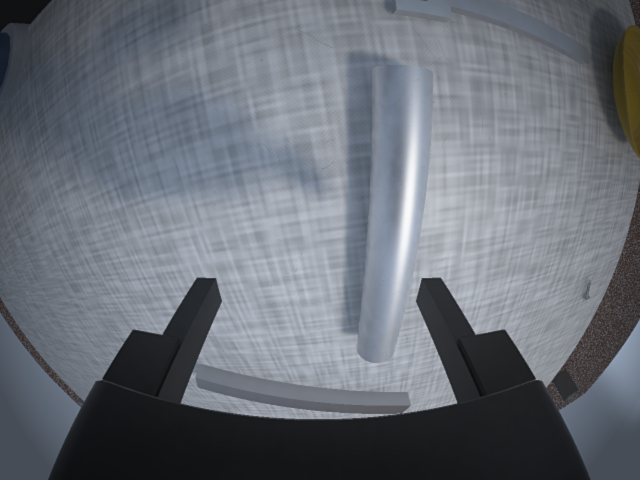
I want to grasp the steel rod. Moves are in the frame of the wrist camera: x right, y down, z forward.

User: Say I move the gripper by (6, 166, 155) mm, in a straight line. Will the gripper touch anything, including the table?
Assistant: Yes.

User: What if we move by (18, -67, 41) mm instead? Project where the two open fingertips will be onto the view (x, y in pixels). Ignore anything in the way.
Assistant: (278, 157) and (418, 161)

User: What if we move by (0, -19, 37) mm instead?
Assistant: (244, 242) and (394, 242)

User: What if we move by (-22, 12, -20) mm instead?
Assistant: (153, 323) and (376, 335)

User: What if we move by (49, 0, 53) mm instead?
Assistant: (333, 273) and (456, 269)

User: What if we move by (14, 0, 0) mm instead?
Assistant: (251, 289) and (446, 286)

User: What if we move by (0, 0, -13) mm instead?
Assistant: (207, 295) and (429, 295)

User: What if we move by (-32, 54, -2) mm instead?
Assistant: (172, 390) and (339, 407)

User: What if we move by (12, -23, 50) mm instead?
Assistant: (270, 235) and (407, 235)
